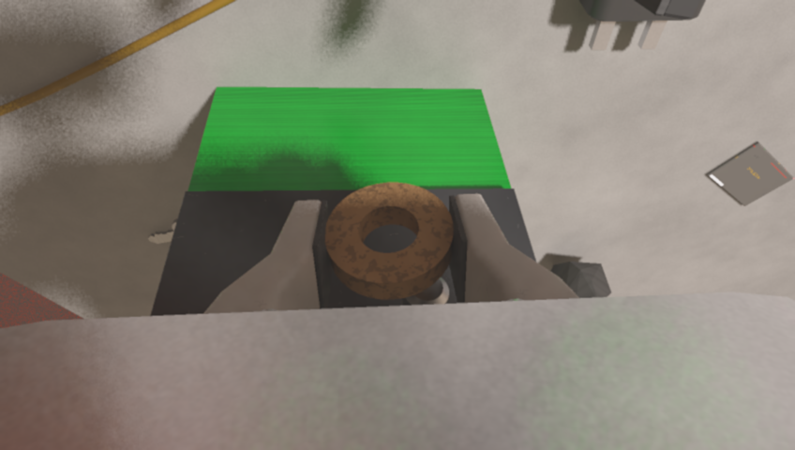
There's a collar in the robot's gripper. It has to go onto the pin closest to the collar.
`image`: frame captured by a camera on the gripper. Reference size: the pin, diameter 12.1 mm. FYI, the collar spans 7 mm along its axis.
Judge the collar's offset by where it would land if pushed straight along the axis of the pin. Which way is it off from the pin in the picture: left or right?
Left
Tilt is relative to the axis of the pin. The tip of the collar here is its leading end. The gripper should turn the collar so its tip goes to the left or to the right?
So the tip goes to the left.
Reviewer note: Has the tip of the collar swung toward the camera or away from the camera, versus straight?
The tip has swung 2° away from the camera.
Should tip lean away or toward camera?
toward
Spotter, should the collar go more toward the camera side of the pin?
Yes
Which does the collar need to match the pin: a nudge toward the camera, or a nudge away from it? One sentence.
It needs a nudge toward the camera.
